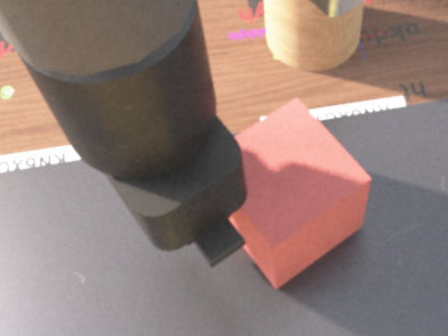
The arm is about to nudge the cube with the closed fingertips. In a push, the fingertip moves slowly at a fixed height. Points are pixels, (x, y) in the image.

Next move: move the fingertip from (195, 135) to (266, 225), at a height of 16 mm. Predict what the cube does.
It slides, and turns counterclockwise by about 45° (seen from above).
